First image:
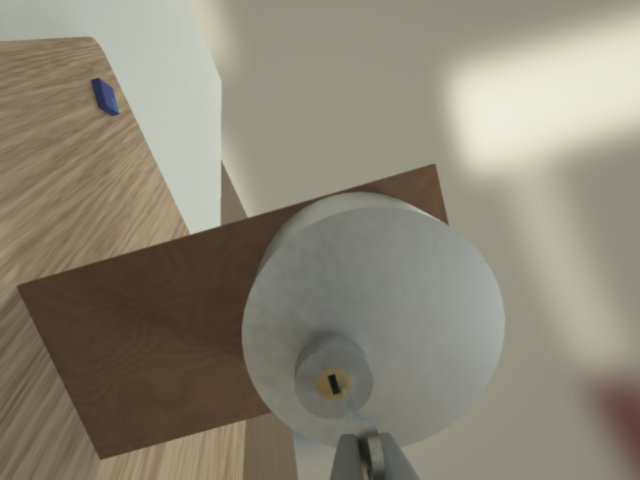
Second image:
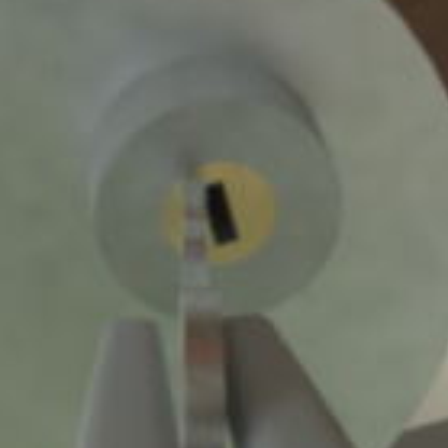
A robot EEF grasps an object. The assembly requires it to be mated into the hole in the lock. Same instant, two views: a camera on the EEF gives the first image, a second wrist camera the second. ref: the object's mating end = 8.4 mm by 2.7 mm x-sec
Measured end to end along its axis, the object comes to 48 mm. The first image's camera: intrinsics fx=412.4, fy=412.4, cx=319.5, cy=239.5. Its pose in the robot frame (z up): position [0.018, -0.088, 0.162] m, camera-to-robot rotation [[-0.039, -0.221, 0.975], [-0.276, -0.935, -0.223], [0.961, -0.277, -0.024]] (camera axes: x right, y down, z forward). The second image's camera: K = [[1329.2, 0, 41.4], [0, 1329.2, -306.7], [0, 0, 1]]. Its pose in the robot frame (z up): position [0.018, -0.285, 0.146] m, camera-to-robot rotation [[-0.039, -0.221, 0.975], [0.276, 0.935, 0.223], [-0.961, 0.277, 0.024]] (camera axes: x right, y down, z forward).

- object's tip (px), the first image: [343, 394]

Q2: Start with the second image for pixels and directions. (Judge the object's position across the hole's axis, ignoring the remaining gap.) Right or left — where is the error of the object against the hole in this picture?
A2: Left

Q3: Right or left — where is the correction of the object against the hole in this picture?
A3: Right
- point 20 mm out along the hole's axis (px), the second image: [249, 322]
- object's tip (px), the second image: [191, 185]
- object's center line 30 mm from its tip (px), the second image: [198, 366]
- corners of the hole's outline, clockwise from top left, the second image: [198, 186], [222, 179], [240, 240], [215, 246]

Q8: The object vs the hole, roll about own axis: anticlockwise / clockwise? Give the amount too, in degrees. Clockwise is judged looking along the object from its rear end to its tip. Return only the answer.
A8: clockwise, 16°
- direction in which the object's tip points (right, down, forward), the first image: [-0.16, -0.18, 0.97]
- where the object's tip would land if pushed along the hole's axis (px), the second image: [191, 183]
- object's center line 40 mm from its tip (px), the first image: [371, 464]
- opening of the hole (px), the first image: [334, 384]
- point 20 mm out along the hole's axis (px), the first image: [338, 416]
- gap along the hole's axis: 0 mm

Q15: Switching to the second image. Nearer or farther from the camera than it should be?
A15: nearer

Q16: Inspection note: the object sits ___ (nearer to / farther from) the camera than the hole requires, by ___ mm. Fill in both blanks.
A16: Nearer to, 5 mm
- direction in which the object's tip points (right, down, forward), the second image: [0.09, -0.26, 0.96]

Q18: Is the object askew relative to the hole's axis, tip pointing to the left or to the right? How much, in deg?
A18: right, 8°
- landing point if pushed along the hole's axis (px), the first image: [343, 393]
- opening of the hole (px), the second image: [219, 213]
